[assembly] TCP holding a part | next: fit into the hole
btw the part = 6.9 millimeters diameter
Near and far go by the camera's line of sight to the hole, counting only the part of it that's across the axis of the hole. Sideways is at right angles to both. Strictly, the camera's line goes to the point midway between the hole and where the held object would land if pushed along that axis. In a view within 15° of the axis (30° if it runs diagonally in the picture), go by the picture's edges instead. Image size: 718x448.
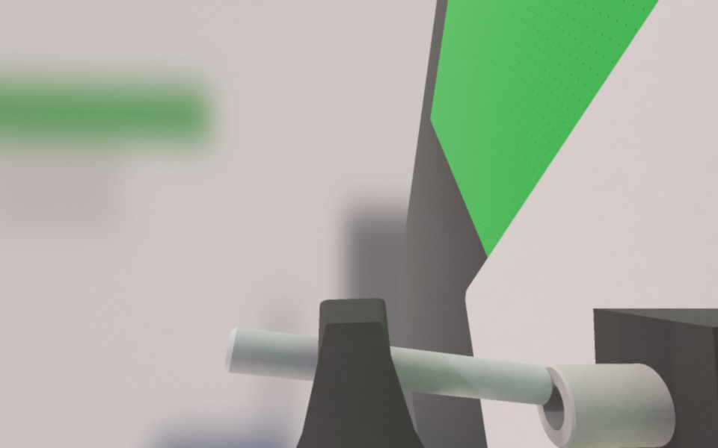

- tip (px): (543, 385)
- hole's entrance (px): (552, 405)
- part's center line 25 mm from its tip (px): (416, 370)
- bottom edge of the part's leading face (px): (544, 400)
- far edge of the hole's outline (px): (542, 405)
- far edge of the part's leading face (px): (534, 385)
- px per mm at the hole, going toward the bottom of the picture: 6.1
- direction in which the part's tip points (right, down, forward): [0.96, 0.18, 0.22]
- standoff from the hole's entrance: 0.1 cm
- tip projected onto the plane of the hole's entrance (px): (547, 385)

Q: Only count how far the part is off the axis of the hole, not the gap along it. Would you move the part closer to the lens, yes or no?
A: Yes

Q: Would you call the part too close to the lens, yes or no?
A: No

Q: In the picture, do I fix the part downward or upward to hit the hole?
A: Fix it downward in the picture.

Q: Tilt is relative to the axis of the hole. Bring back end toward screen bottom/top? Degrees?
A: Toward screen bottom, 6°

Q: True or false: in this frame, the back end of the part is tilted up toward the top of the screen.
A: True

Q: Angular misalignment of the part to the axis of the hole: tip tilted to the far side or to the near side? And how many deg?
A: far side, 12°
